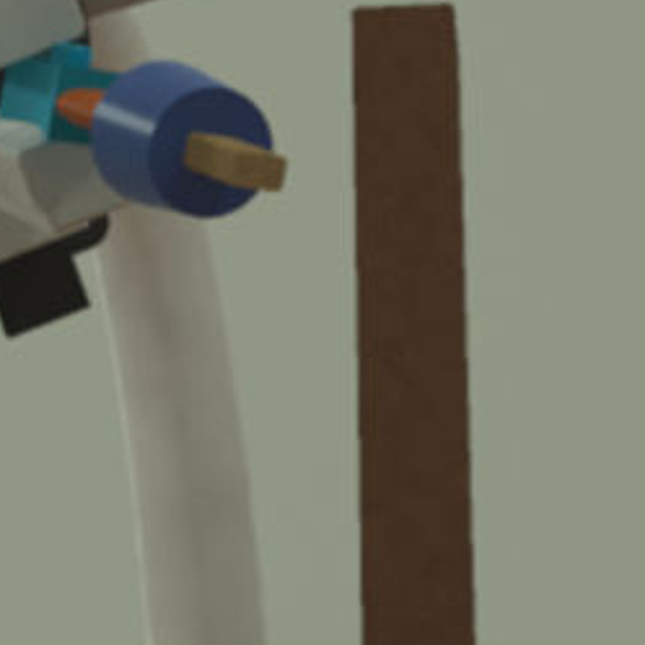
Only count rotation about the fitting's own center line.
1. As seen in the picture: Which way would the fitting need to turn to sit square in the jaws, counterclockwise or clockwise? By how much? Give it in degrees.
29° counterclockwise
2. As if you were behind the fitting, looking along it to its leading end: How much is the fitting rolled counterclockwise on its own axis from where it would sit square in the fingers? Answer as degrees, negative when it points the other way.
29
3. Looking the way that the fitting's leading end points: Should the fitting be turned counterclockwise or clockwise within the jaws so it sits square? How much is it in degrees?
29° clockwise
